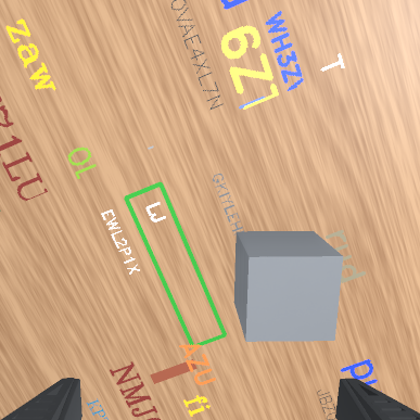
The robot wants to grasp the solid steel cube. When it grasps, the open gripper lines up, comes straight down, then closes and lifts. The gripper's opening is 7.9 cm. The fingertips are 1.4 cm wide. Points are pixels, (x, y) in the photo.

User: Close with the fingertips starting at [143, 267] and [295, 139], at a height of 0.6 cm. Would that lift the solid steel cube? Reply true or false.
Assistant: false
